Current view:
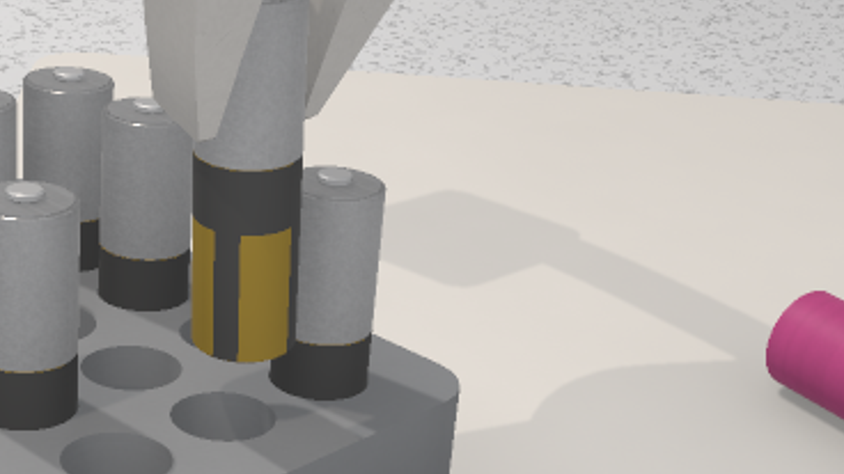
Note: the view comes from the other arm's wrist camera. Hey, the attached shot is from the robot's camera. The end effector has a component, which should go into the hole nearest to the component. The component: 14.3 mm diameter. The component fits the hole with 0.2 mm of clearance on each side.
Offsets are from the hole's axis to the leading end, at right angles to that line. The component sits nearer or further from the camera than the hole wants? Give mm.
Further, 2.6 mm.
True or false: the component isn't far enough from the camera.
False
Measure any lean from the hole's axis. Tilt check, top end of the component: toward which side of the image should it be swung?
Right
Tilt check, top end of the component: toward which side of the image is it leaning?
Left
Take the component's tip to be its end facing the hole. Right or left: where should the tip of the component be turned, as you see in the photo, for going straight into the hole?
left
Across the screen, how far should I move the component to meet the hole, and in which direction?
2.2 mm to the left
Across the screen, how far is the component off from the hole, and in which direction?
2.2 mm to the right
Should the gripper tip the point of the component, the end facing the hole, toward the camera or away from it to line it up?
Toward the camera
